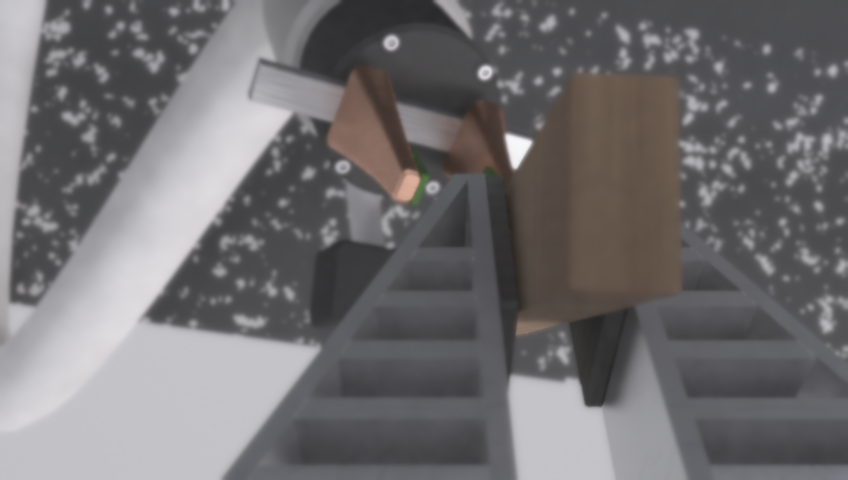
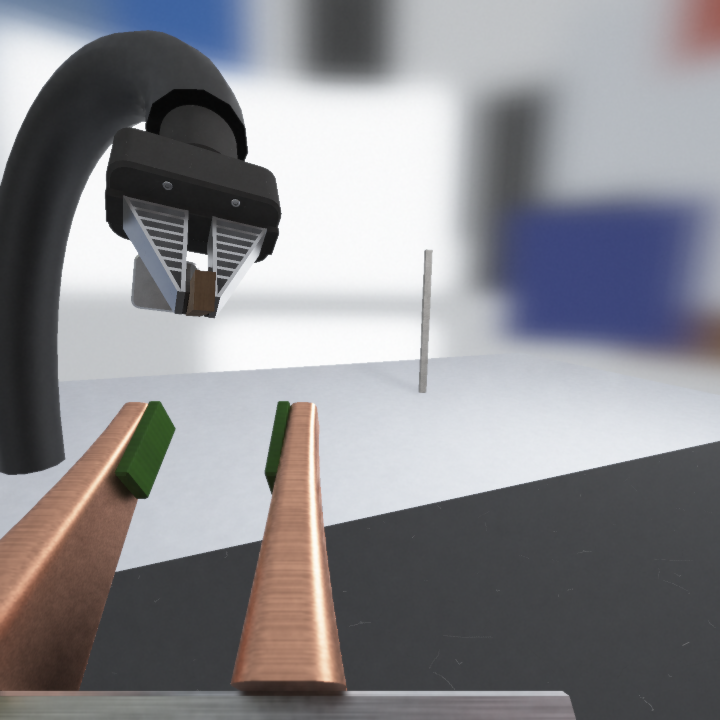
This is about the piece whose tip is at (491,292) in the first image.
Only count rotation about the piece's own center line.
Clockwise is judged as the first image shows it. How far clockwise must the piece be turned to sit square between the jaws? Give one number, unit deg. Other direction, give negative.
-2
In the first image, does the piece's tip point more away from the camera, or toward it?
away
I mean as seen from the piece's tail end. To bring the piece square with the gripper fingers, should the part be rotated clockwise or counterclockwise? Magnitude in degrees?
counterclockwise, 2°
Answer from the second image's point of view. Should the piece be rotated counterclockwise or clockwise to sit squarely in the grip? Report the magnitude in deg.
clockwise, 2°
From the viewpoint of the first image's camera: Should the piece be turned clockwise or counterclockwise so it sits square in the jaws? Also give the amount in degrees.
counterclockwise, 2°
